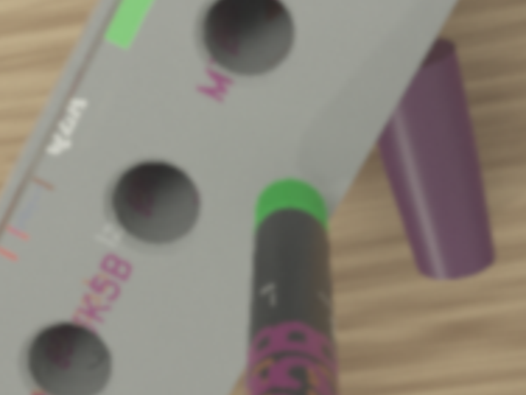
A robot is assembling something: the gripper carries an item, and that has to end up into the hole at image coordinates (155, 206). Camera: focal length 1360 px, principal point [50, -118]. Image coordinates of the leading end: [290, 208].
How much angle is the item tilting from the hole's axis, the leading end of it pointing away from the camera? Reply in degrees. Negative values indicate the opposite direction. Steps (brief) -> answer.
Leading end at [290, 208]
30 mm back along its center line: [291, 346]
If it were straight, that would be at [297, 350]
The difference has a component of 2.7 px towards the camera
At about 10.71 px/mm, that's 2.7 / 10.71 = 0.3 mm
Its tail end leans asin(0.3 / 30) = 1° that way, so its leading end points away from the camera
Final answer: 1
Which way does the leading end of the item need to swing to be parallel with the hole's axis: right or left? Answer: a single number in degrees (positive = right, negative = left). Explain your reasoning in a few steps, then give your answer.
Leading end at [290, 208]
30 mm back along its center line: [291, 346]
If it were straight, that would be at [297, 350]
The difference has a component of 5.4 px left
At about 11.83 px/mm, that's 5.4 / 11.83 = 0.5 mm
Its tail end leans asin(0.5 / 30) = 1° that way, so its leading end points right
Final answer: -1
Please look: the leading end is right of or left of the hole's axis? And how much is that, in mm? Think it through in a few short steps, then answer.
Leading end at [290, 208], hole at [155, 206]
Gap along the axis ≈ 2.9 mm
Pushed straight in, it lands at [290, 197]
Its miss has a component of 133.9 px right
Scale that way ≈ 9.13 px/mm
Offset = 133.9 / 9.13 = 14.7 mm
Final answer: Right, 14.7 mm
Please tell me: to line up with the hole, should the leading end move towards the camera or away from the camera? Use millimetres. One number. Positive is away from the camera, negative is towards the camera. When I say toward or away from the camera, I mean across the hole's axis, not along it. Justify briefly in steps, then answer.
Leading end at [290, 208], hole at [155, 206]
Gap along the axis ≈ 2.9 mm
Pushed straight in, it lands at [290, 197]
Its miss has a component of 22.9 px towards the camera
Scale that way ≈ 8.52 px/mm
Offset = 22.9 / 8.52 = 2.7 mm
Final answer: 2.7
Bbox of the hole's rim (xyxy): [111, 163, 200, 247]
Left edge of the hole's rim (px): [111, 201]
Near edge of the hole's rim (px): [158, 163]
